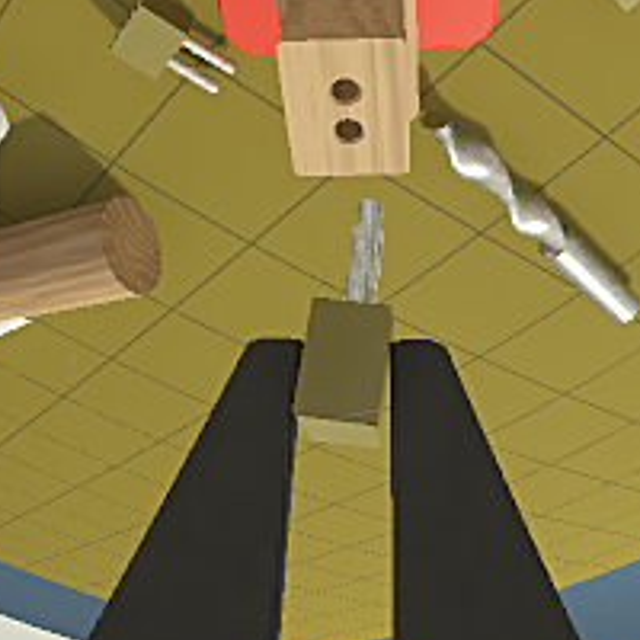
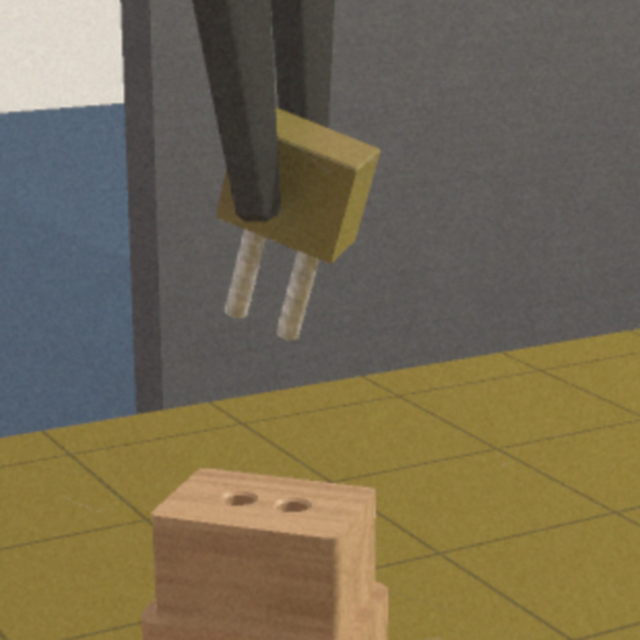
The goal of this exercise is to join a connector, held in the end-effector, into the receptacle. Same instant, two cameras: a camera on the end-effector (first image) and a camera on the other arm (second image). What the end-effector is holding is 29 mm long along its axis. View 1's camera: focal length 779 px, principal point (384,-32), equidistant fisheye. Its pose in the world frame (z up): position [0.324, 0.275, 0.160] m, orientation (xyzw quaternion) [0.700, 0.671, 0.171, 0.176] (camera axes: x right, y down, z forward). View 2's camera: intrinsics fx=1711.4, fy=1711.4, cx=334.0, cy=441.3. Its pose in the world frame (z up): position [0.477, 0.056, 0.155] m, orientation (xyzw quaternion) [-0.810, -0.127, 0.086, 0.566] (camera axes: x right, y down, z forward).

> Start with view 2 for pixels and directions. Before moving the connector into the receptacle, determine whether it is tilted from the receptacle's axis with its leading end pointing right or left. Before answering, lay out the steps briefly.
Leading end at (261,323)
20 mm back along its center line: (294,194)
If it were straight, that would be at (259,179)
The difference has a component of 34.5 px right
At about 7.51 px/mm, that's 34.5 / 7.51 = 4.6 mm
Its rear end leans asin(4.6 / 20) = 13° that way, so its leading end points left
So: left

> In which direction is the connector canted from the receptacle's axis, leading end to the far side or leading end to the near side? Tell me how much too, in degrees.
far side, 13°

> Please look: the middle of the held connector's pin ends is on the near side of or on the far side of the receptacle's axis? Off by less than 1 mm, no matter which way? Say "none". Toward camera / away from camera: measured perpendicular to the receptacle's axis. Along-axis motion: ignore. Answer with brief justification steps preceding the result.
View 2: leading end at (261,323), receptacle at (265,501)
View 1: leading end at (371,218), receptacle at (346,112)
Let g be the gap along the axis, d the offset away from view 2's camera, and s the offset to the right in view 2
s ≈ -0.3 mm
In view 2 it looks 24.7 mm out along the axis: 0.93 g + 0.38 d = 24.7
In view 1 it looks 4.0 mm across the axis (right is positive): 0.89 d + 0.45 s = 4.0
Solving: g = 24.7 mm, d = 4.6 mm
So: far side

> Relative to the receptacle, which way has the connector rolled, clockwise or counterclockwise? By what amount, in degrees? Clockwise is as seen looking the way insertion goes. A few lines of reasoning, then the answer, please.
Across its leading end, its midline runs from (226,308) to (297,338)
Matched to the receptacle, that would run from (225,308) to (297,337)
So it's rolled about 2° clockwise
So: clockwise, 2°
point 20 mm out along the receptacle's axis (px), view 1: (341,203)
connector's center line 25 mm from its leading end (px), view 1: (344,404)
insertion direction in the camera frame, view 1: [0.00, -0.48, 0.88]
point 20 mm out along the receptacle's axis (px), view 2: (264,365)
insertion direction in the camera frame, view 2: [0.00, 0.94, 0.34]
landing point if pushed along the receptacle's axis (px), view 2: (263,489)
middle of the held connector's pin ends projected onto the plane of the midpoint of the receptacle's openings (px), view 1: (373,102)

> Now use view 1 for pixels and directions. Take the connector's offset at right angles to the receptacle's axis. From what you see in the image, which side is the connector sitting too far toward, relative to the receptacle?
The right

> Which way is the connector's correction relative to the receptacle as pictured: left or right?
Left
